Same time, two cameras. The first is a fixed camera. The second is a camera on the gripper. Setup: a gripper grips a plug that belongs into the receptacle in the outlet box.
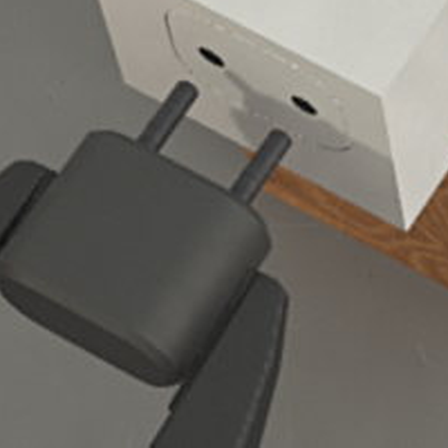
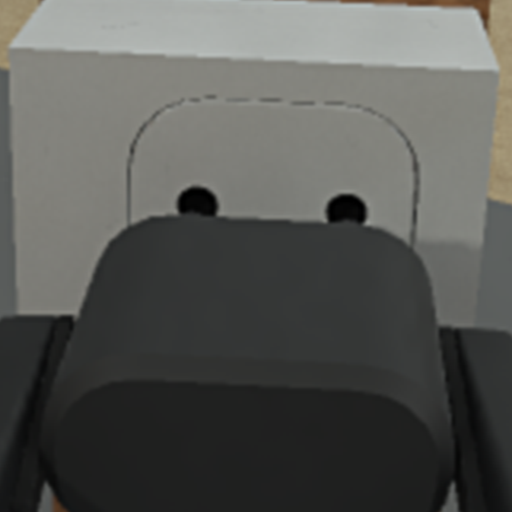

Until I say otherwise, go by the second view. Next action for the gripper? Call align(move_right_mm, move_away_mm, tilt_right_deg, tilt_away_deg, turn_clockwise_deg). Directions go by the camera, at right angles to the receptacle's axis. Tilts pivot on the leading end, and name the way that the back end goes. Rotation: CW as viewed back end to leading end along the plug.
align(0.0, 0.3, 0, 0, 0)
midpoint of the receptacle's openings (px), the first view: [257, 81]
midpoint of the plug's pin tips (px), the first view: [236, 110]
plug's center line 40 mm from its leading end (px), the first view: [104, 298]
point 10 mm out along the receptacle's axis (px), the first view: [225, 126]
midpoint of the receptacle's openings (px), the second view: [271, 209]
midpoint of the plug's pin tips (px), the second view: [269, 230]
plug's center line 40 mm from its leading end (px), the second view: [250, 421]
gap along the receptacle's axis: 0.66 cm
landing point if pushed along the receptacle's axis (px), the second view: [272, 207]
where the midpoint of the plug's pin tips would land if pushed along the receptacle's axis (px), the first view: [257, 80]
